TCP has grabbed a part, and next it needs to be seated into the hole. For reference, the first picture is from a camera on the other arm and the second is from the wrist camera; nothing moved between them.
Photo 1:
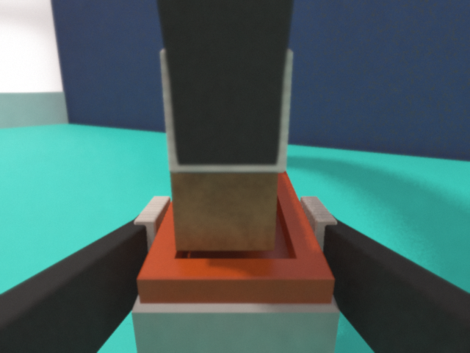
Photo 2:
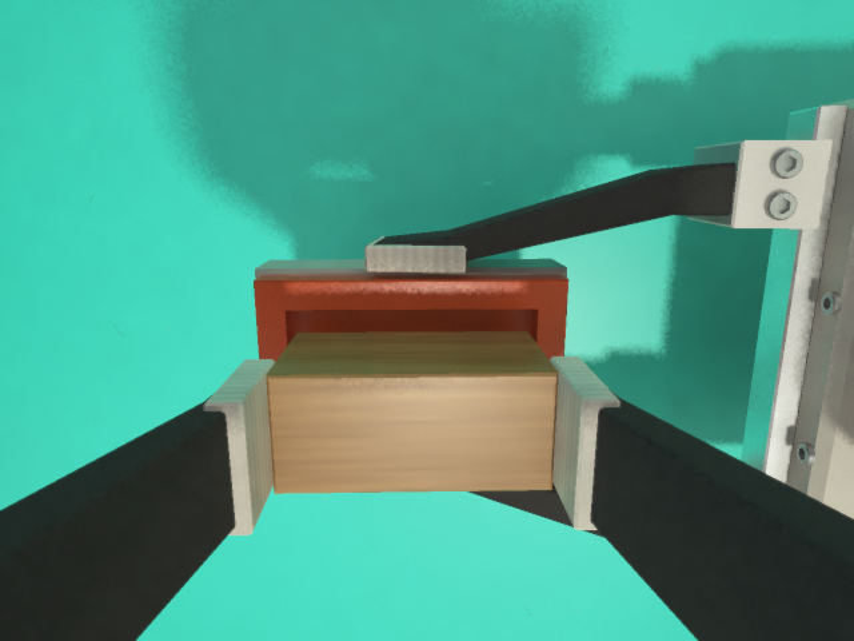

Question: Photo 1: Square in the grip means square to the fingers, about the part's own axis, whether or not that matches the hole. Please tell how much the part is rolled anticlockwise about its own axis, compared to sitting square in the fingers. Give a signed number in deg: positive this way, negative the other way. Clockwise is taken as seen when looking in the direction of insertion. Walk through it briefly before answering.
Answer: Across its leading end, its midline runs from (191,204) to (263,204)
Square in the fingers, that would run from (191,204) to (263,204)
So it's rolled about 0°
Answer: 0
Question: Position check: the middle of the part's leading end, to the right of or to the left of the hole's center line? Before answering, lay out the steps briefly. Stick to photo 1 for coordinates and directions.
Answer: Leading end at (227,204), hole at (235,205)
Gap along the axis ≈ 0.2 mm
Pushed straight in, it lands at (227,205)
Its miss has a component of 8.0 px to the left
Scale that way ≈ 3.24 px/mm
Offset = 8.0 / 3.24 = 2.5 mm
Answer: Left
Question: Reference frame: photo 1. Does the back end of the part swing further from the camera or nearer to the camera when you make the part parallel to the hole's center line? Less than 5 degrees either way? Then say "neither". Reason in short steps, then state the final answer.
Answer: Leading end at (227,204)
10 mm back along its center line: (227,174)
If it were straight, that would be at (227,174)
The difference has a component of 0.0 px further from the camera
At about 1.16 px/mm, that's 0.0 / 1.16 = 0.0 mm
Its back end leans asin(0.0 / 10) = 0° that way
Answer: neither
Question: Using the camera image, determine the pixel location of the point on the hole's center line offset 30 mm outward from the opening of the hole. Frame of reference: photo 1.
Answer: (235,106)
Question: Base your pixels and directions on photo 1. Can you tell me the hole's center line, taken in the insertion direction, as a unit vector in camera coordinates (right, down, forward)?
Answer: [0.00, 0.94, 0.35]
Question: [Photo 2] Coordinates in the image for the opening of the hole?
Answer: (412,369)
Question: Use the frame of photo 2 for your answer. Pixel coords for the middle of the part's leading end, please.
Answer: (413,379)
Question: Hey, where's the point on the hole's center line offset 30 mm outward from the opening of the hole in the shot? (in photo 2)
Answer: (413,423)
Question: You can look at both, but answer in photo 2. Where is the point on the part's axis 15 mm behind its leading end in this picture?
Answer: (413,404)
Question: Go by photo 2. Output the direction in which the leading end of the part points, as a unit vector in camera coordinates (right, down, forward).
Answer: [-0.03, -0.24, 0.97]
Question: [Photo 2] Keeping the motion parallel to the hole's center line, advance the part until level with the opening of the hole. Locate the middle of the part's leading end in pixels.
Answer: (413,379)
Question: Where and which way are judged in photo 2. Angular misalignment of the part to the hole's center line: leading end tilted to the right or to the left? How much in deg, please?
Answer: 0 degrees
